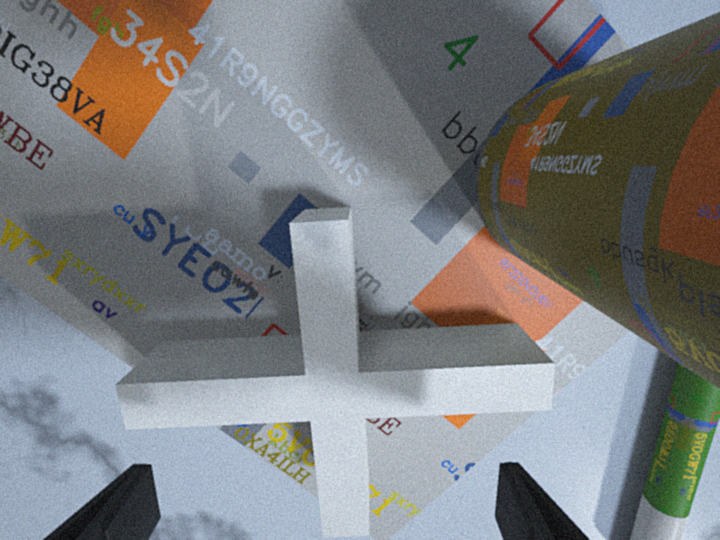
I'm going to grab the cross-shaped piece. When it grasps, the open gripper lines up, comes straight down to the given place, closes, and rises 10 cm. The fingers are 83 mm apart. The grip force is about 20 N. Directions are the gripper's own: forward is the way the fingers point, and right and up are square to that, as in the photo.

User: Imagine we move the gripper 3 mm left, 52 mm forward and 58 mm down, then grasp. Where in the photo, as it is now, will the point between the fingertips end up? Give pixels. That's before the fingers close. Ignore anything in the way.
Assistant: (336, 505)

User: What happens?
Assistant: It's held firmly, and lifts cleanly.

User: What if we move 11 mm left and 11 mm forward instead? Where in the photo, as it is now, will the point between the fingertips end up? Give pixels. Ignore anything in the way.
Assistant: (288, 457)

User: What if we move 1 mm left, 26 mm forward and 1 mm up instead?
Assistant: (328, 419)
